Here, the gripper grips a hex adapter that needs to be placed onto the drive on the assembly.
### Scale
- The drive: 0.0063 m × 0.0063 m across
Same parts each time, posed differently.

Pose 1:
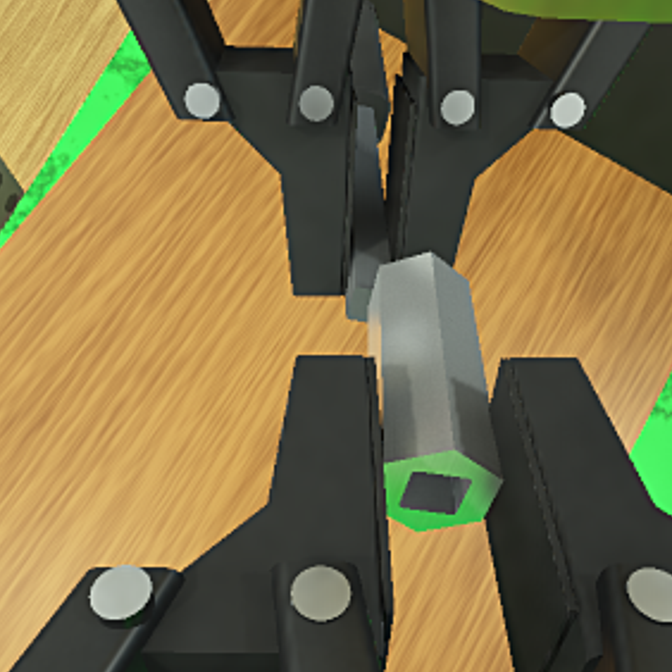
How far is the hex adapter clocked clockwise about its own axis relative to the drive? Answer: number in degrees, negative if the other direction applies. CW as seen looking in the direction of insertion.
-3
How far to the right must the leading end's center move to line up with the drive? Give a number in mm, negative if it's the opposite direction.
-7
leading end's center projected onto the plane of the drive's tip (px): (416, 285)

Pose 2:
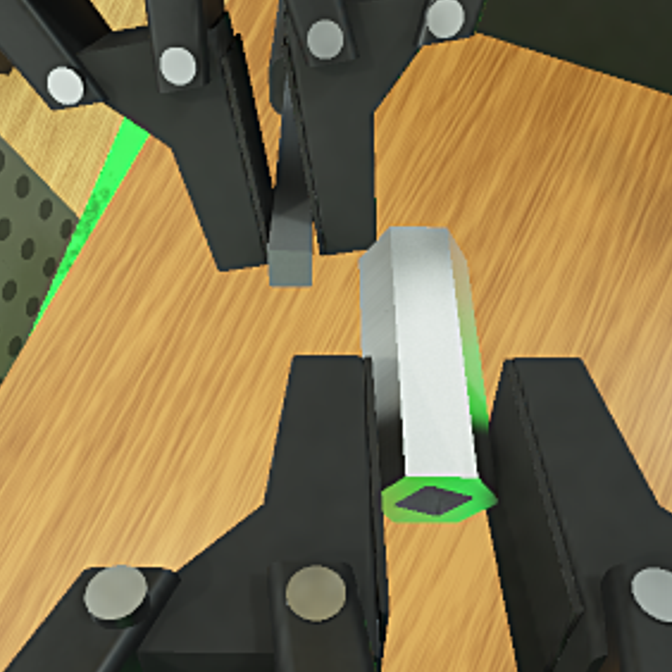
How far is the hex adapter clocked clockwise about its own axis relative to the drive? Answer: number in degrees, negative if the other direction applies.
30
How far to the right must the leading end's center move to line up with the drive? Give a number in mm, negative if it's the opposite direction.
-18
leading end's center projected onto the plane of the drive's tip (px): (411, 251)

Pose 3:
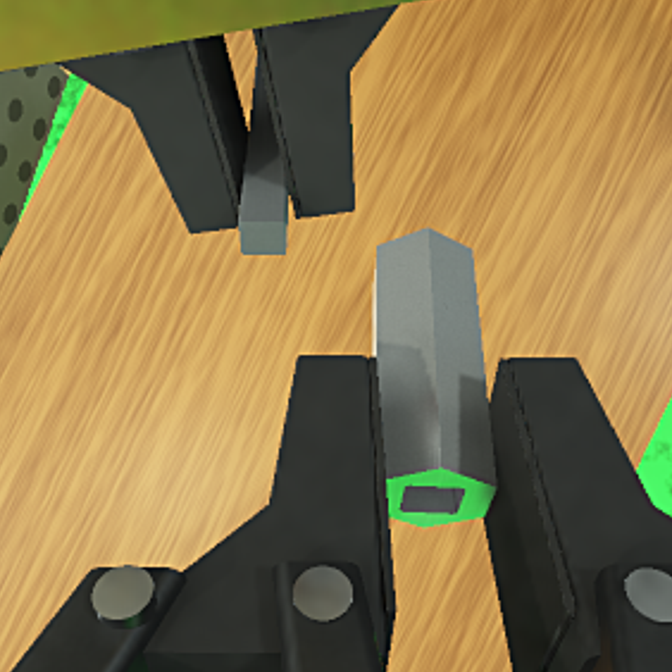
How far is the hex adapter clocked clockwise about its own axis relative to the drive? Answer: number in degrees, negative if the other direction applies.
0
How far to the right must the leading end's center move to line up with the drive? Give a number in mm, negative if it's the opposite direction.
-22
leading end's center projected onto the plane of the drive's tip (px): (420, 260)
